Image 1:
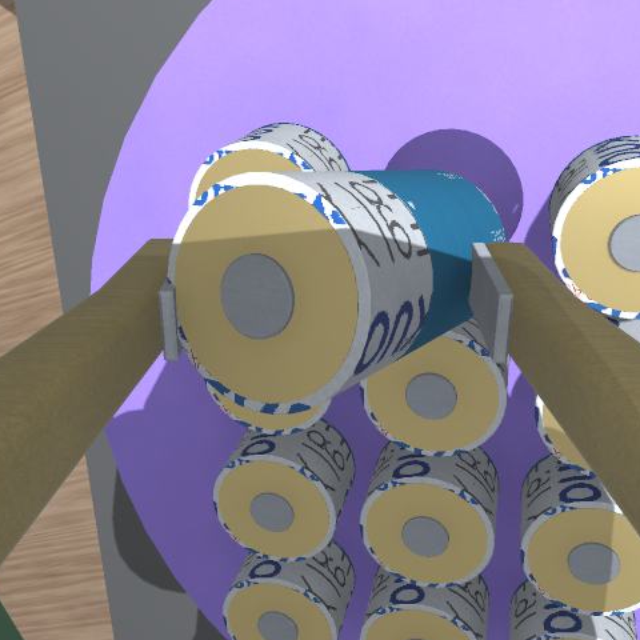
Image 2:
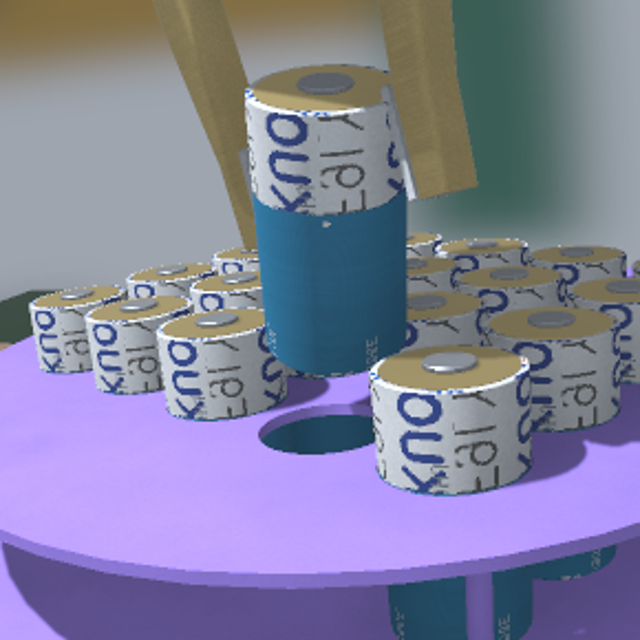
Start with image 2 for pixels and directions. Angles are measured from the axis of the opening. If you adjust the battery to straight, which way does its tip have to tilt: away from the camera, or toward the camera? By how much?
Toward the camera, 19 degrees
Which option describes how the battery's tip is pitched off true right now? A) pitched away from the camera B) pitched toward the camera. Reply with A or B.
A
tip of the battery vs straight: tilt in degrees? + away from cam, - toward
+19°
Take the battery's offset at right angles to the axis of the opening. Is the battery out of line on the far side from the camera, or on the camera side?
On the far side from the camera, 2 mm.
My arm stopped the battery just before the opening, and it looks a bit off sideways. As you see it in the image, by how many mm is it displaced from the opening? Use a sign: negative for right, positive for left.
-4 mm
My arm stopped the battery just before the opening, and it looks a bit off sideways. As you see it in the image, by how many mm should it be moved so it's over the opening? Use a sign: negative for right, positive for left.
+4 mm
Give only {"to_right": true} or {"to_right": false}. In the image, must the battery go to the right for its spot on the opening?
{"to_right": false}
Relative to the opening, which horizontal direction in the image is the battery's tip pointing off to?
Left
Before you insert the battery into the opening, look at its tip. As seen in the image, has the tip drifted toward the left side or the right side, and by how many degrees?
The left side, 2 degrees
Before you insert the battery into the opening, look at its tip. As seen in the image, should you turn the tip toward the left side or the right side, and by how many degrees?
The right side, 2 degrees
